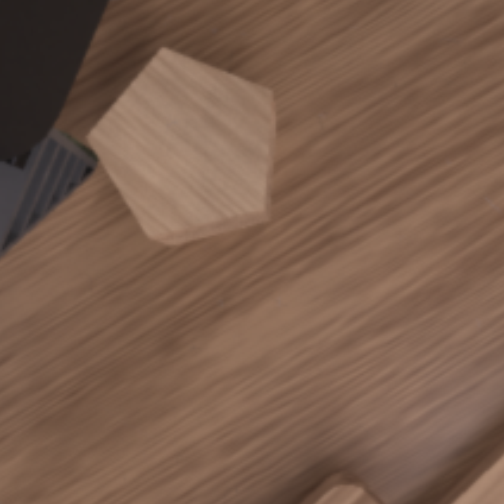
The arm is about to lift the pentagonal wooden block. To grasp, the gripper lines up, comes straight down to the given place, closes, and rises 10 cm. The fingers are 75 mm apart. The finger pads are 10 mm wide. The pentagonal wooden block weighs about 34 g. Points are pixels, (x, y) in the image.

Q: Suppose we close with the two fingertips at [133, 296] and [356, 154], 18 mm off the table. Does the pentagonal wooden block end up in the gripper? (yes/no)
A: no
